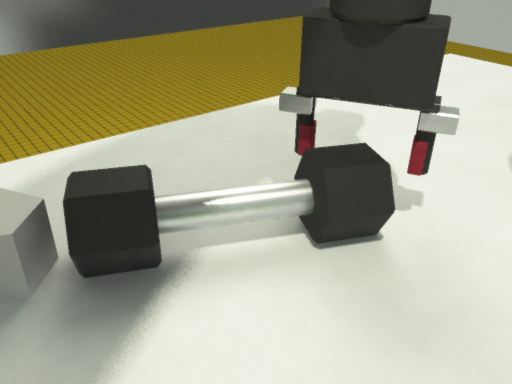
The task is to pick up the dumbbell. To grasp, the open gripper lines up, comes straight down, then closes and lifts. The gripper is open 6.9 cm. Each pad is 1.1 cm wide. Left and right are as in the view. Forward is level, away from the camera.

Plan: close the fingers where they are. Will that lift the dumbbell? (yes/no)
no
